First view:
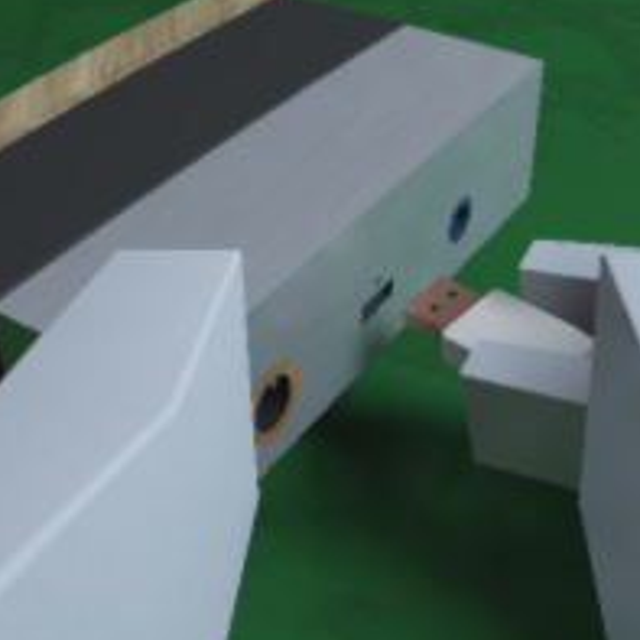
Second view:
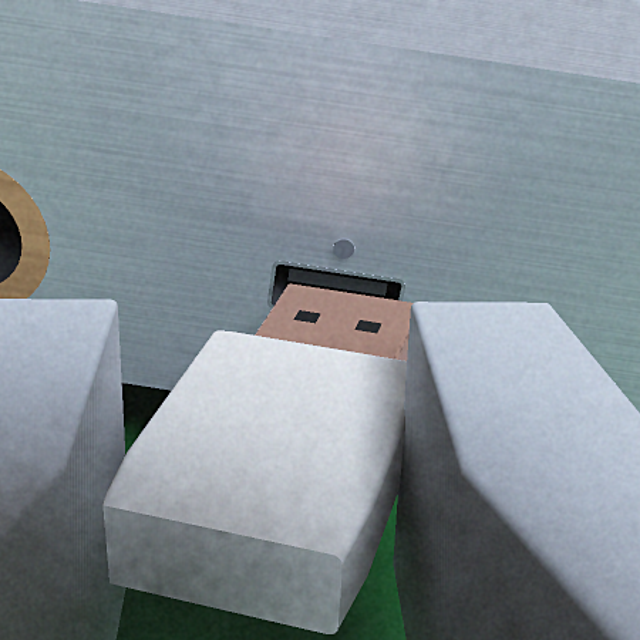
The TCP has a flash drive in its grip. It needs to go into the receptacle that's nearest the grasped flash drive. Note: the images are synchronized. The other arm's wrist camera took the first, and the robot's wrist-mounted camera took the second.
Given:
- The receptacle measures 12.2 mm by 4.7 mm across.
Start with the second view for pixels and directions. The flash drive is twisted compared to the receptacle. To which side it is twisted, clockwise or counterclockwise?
Counterclockwise
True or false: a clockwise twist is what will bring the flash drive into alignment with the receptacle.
True
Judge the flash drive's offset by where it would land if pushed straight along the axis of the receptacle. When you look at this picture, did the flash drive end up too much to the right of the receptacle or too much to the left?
right
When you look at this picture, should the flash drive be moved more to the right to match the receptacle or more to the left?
left
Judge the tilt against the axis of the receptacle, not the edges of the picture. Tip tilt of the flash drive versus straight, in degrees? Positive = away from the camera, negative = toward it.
+2.3°
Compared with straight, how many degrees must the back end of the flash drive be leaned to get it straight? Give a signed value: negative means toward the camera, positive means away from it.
+2.3°
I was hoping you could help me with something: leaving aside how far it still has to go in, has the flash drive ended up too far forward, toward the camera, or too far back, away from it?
forward
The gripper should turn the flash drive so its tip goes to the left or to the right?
So the tip goes to the left.
